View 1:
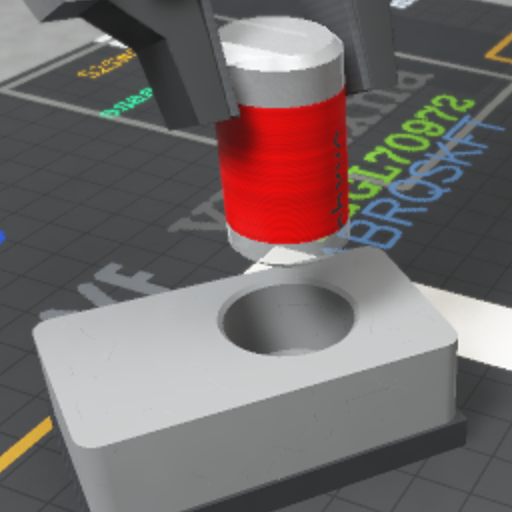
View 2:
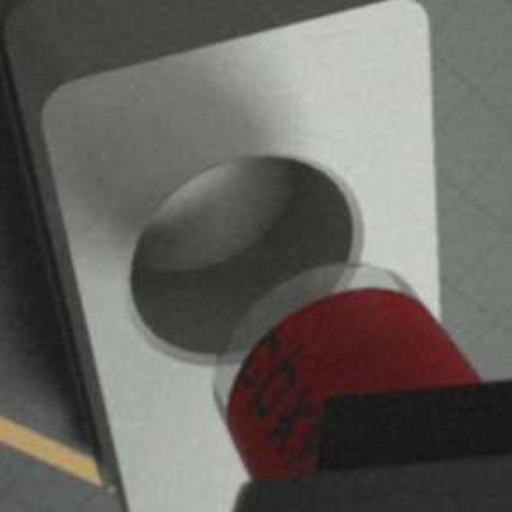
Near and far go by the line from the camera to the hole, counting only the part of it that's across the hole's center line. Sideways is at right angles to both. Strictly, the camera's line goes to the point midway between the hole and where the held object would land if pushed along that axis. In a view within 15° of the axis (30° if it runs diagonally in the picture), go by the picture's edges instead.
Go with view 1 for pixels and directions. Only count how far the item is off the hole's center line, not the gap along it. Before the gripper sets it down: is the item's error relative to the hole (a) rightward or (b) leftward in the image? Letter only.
a
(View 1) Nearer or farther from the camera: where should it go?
farther
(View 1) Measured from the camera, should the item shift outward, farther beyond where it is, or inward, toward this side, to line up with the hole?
Outward
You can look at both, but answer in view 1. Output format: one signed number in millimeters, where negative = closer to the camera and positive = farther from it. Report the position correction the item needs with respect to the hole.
1
